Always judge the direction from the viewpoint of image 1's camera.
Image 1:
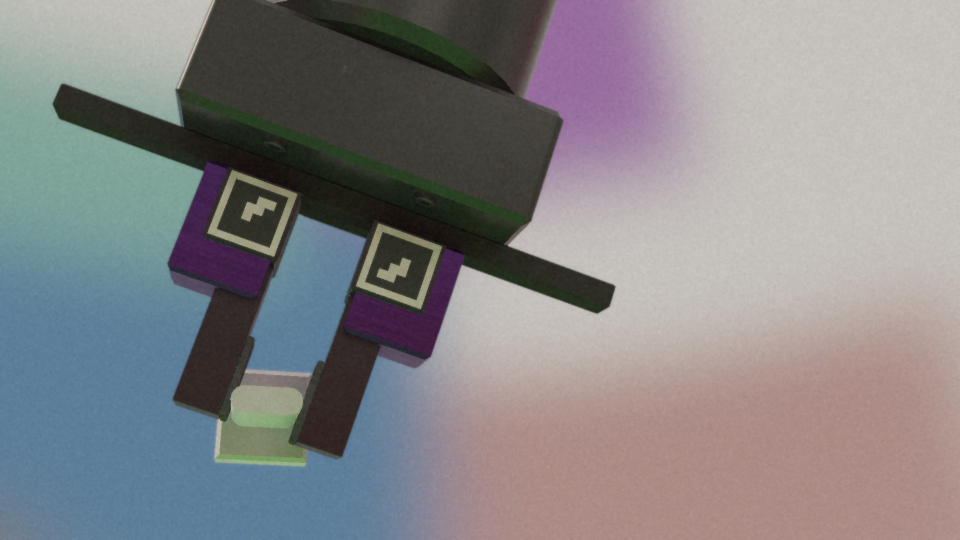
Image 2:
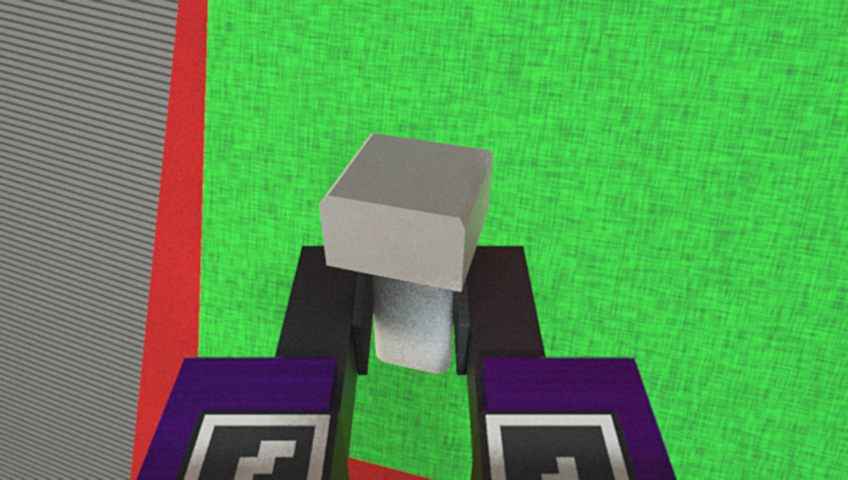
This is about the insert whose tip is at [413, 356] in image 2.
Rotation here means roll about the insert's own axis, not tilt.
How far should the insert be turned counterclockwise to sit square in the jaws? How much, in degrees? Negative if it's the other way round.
-16

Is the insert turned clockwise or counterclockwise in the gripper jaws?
Counterclockwise
